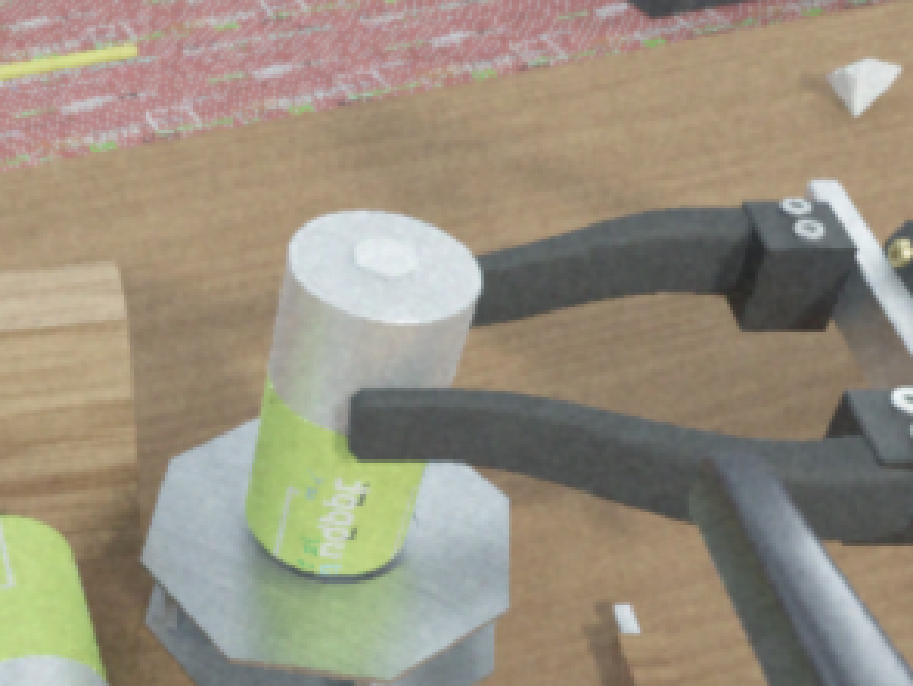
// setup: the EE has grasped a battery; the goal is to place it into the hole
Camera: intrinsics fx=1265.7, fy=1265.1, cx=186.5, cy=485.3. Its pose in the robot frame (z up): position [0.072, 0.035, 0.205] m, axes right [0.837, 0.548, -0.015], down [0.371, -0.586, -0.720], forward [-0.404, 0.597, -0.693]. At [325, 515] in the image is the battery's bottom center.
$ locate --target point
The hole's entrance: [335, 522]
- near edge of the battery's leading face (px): [320, 574]
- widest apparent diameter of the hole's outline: 166 px
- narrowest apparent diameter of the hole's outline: 117 px
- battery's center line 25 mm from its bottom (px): [347, 422]
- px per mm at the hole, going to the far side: 3.5
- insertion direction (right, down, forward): [0.02, 0.72, 0.69]
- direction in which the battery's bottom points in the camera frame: [-0.09, 0.72, 0.69]
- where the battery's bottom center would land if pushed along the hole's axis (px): [325, 521]
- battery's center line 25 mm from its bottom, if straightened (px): [333, 422]

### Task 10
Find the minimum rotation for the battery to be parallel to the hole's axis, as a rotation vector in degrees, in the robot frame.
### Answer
[4, -5, 0]

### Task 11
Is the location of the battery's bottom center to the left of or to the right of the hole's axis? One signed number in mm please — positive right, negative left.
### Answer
-2.1

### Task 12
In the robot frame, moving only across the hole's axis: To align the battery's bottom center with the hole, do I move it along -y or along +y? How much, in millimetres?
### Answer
1.0 mm +y

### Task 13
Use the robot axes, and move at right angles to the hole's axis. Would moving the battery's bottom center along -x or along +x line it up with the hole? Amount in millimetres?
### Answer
1.8 mm +x

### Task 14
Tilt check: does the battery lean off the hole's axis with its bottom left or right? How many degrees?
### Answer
6° left

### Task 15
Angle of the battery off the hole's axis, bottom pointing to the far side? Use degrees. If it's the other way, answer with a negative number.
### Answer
-1

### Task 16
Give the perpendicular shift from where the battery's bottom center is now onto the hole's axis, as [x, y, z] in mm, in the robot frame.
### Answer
[1.8, 1.0, 0.0]
